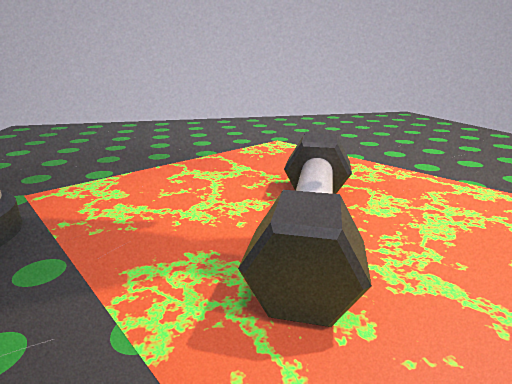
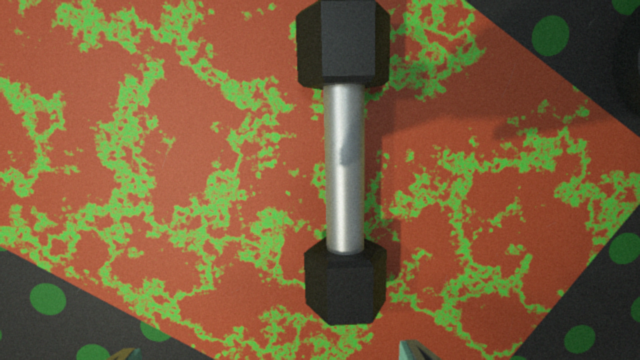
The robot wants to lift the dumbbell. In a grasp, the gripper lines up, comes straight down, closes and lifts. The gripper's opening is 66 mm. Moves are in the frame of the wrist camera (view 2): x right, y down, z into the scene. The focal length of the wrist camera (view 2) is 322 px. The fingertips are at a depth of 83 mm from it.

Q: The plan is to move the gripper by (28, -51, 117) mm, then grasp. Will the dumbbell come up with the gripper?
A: Yes

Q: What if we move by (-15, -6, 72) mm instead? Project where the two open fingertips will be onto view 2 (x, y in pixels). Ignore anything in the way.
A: (192, 263) and (330, 260)
